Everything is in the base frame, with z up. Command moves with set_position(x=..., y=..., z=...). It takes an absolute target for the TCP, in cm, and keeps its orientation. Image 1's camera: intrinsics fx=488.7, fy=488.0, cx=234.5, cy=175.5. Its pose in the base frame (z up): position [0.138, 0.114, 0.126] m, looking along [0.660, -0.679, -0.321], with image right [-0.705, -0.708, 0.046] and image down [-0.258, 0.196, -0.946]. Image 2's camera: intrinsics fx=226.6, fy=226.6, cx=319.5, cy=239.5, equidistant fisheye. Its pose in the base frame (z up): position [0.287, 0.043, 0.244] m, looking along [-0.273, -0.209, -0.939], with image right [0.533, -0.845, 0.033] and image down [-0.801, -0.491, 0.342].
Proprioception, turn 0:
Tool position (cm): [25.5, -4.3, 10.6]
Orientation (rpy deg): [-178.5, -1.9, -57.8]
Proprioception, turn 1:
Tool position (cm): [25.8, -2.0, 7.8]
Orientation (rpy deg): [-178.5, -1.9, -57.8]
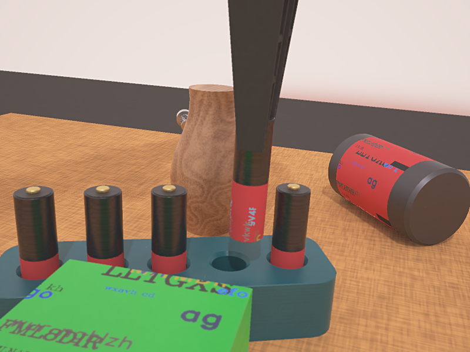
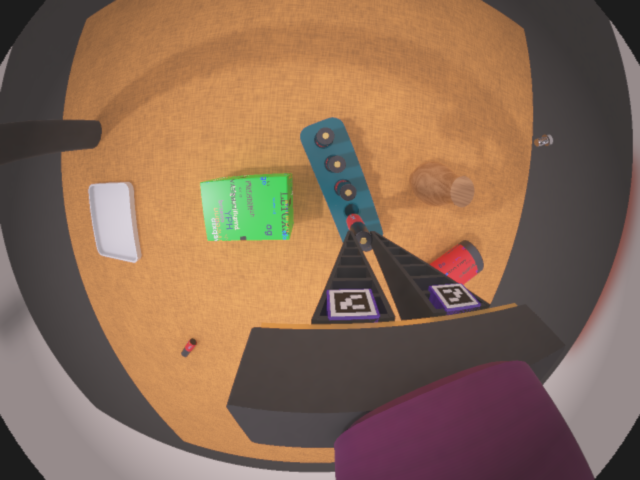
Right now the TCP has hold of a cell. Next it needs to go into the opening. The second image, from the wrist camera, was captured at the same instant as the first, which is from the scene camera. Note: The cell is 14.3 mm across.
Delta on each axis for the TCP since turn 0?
[0.3, 2.3, -2.8]
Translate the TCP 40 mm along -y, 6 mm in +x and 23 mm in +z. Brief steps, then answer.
Now at [25.8, -2.0, 7.8]
Move by [0.6, -4.0, 2.3]
x: 25.8 + 0.6 = 26.4
y: -2.0 - 4.0 = -6.0
z: 7.8 + 2.3 = 10.1
Final answer: set_position(x=26.4, y=-6.0, z=10.1)
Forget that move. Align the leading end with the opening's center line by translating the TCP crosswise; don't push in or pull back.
set_position(x=26.4, y=-1.7, z=7.8)
